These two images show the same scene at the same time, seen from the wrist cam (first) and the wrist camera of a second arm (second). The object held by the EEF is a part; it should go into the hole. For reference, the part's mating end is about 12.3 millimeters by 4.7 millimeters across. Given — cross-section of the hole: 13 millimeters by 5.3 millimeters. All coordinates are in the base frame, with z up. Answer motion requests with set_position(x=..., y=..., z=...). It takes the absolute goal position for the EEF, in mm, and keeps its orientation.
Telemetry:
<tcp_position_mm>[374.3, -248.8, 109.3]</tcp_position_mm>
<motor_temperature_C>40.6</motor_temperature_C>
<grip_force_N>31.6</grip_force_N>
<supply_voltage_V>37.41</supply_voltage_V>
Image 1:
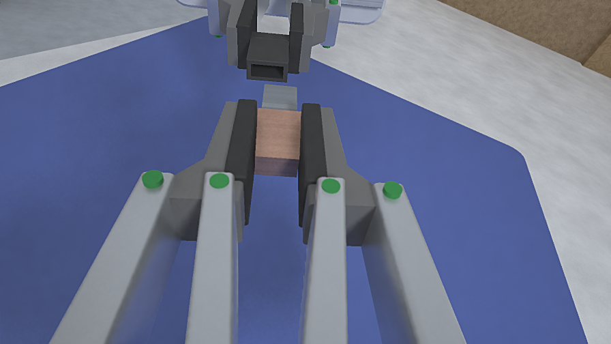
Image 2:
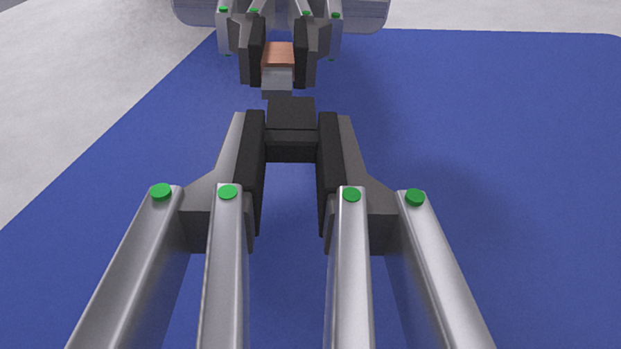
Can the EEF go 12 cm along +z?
set_position(x=374.3, y=-248.8, z=229.3)
